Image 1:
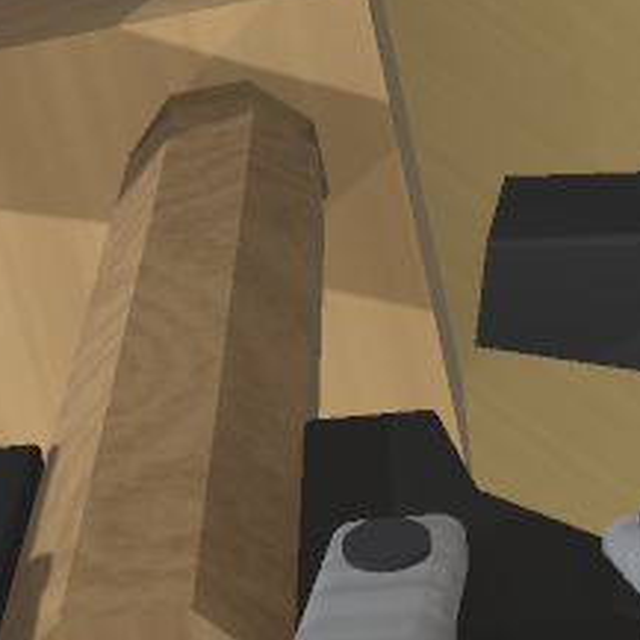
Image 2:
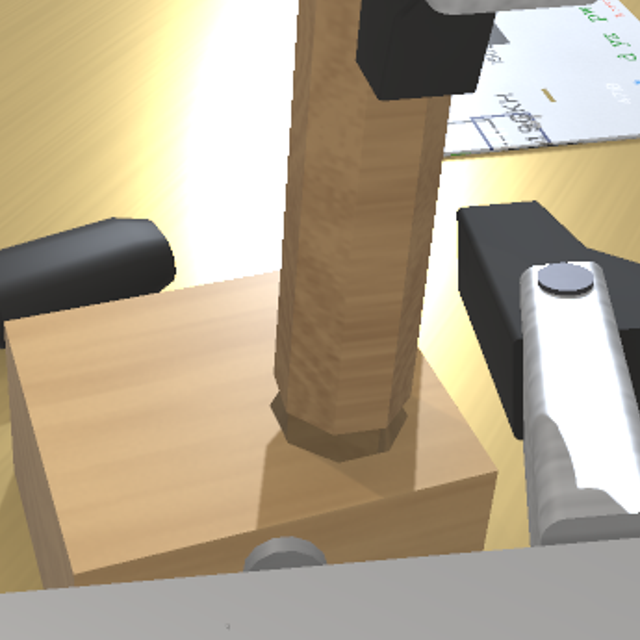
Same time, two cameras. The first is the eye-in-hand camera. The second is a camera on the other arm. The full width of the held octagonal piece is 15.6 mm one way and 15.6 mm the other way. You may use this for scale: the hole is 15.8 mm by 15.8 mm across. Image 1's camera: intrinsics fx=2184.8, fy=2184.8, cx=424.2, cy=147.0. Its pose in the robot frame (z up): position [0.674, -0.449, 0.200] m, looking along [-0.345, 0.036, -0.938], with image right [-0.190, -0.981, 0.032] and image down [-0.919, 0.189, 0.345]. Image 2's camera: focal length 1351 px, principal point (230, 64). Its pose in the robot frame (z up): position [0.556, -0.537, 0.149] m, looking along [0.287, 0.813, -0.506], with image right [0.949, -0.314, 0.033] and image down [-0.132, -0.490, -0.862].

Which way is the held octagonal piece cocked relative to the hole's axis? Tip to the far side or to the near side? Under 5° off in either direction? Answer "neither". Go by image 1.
neither
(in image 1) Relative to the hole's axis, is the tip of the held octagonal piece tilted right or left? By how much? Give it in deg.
0°
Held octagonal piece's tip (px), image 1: (226, 192)
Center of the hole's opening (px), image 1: (229, 174)
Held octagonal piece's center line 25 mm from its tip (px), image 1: (207, 319)
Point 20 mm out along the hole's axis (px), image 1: (215, 269)
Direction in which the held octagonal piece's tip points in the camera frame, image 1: [-0.03, -0.35, 0.94]
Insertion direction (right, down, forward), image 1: [-0.03, -0.35, 0.94]
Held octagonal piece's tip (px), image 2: (341, 384)
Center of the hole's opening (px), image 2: (338, 410)
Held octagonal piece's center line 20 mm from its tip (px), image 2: (354, 255)
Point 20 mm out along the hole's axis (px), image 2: (351, 284)
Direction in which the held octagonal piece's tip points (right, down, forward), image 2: [-0.03, 0.86, 0.51]
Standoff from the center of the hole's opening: 4.2 mm
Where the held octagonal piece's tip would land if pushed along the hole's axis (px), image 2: (339, 410)
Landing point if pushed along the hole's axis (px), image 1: (229, 173)
